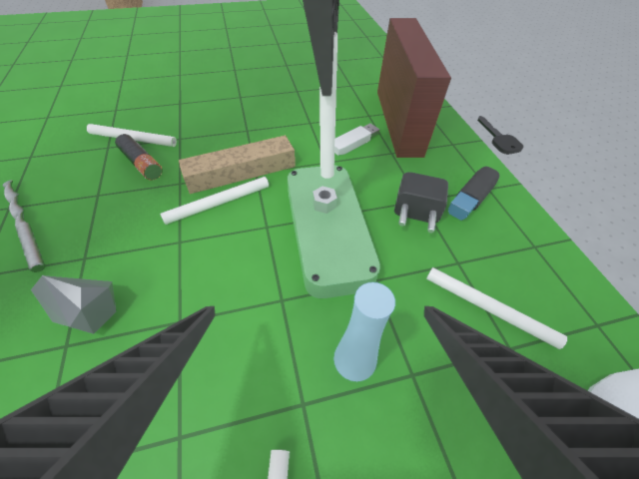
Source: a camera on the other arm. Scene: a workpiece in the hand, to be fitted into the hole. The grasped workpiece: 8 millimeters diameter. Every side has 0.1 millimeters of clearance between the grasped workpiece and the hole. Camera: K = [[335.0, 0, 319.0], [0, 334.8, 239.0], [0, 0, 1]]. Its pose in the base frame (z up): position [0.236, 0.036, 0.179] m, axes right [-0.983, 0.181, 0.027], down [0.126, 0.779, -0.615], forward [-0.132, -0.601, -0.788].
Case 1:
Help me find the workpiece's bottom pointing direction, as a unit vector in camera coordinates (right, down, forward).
[0.01, 0.63, 0.78]
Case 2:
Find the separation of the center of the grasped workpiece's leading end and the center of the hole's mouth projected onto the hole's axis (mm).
16.9 mm
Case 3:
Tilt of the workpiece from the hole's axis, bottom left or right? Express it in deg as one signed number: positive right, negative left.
+2
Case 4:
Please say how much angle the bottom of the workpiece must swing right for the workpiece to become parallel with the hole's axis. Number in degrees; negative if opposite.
-2
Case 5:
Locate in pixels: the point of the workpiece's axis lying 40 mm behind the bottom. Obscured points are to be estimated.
(327, 113)
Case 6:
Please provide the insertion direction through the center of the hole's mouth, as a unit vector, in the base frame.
[0.00, 0.00, -1.00]
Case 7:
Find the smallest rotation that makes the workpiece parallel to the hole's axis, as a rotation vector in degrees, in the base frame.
[-1, -2, 0]
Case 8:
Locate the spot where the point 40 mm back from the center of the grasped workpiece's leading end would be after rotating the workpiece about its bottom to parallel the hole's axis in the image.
(330, 114)
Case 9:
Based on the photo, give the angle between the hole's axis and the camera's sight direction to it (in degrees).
46°
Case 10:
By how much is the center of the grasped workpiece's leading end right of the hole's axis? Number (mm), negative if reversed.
+0.8
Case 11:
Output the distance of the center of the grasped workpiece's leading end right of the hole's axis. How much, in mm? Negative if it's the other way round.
+0.8
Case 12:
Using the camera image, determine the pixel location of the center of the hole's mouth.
(324, 194)
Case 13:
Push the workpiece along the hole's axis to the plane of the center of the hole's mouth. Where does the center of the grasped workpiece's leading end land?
(326, 193)
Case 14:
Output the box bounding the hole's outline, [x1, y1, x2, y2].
[318, 190, 331, 199]
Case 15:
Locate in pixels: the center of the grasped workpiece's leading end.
(327, 173)
